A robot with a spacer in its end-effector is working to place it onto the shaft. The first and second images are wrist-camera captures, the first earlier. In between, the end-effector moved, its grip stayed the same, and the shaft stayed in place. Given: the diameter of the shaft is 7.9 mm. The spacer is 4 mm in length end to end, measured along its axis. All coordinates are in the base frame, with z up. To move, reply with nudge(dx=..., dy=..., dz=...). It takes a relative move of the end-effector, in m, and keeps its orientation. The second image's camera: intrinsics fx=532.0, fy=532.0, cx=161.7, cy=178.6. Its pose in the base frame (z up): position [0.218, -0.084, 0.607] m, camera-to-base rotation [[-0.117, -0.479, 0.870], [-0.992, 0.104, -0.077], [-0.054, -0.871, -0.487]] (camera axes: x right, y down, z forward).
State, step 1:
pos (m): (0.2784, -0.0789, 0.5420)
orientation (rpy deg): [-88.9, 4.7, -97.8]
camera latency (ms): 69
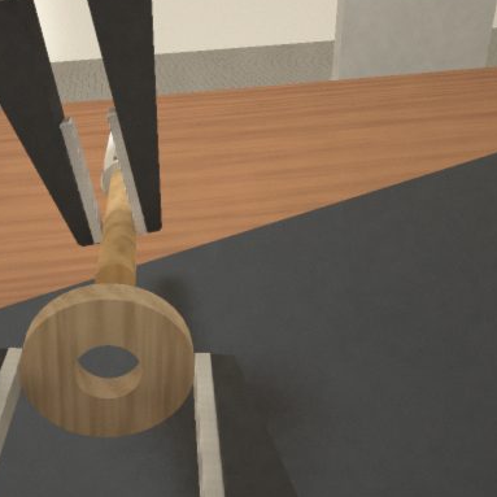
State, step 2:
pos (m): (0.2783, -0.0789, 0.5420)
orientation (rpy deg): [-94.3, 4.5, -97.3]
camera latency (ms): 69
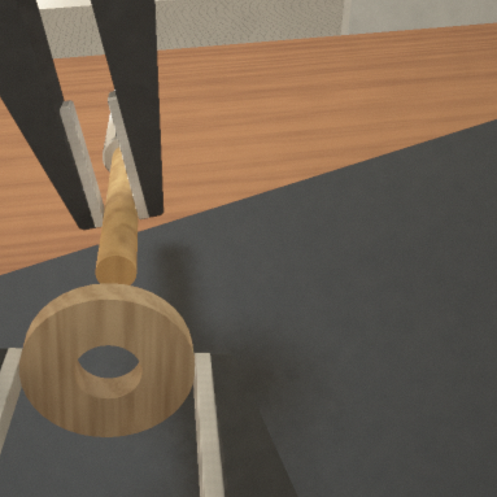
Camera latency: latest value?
69 ms
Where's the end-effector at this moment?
(0.2783, -0.0789, 0.5420)
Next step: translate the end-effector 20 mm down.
nudge(dx=0.0000, dy=0.0000, dz=-0.0200)
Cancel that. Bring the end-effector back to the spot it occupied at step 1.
nudge(dx=0.0001, dy=0.0000, dz=0.0000)
